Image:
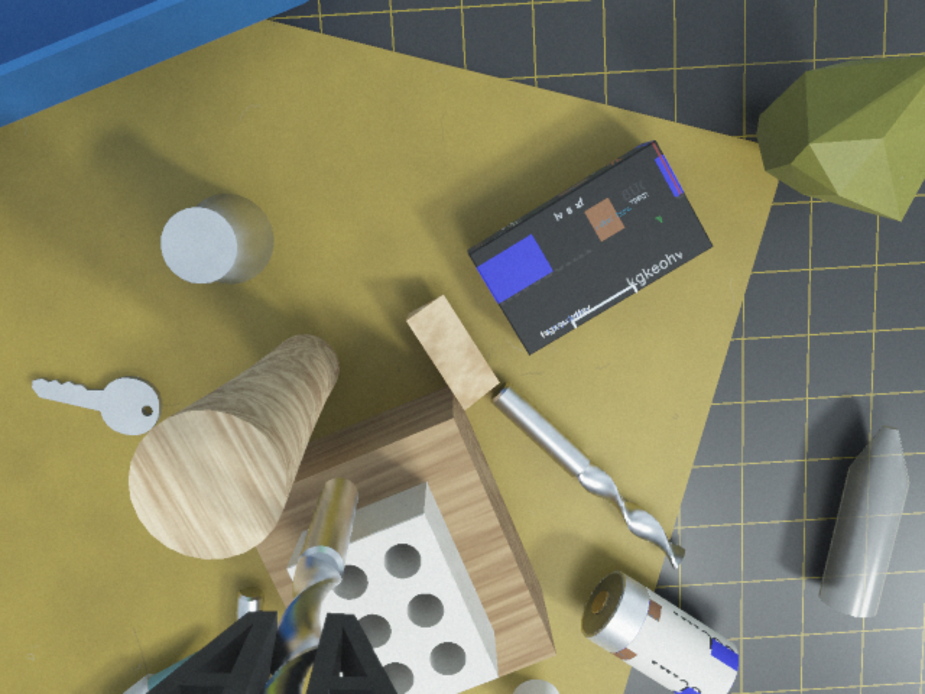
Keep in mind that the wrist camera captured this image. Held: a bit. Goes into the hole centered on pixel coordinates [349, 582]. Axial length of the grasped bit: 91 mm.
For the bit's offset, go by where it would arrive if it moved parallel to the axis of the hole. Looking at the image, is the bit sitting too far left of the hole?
Yes
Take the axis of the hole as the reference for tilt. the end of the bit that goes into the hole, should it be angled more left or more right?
right
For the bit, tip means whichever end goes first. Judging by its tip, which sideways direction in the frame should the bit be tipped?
Right
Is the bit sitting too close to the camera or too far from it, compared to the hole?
Too close
